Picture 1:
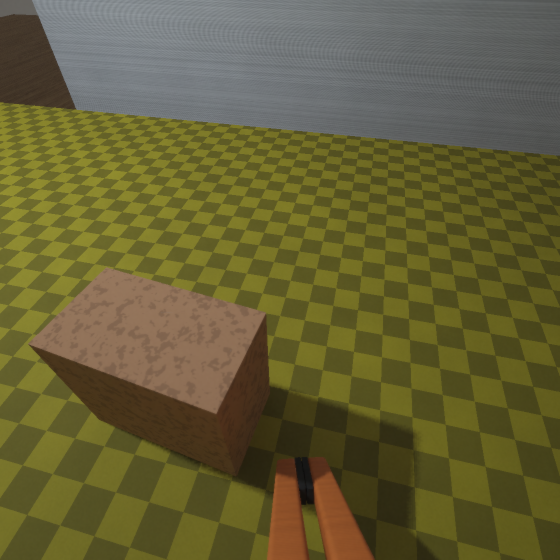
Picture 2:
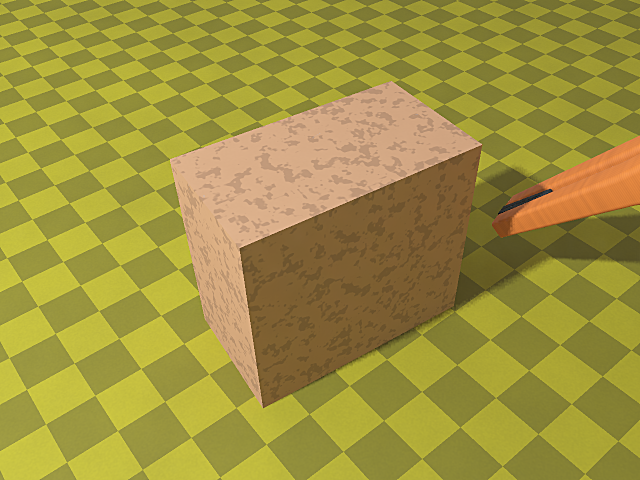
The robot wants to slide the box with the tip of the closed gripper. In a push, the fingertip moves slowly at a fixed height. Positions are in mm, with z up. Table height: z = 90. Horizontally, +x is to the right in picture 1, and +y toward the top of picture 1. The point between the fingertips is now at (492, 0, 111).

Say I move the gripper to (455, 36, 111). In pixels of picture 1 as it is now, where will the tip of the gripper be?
(216, 378)

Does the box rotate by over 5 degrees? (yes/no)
yes
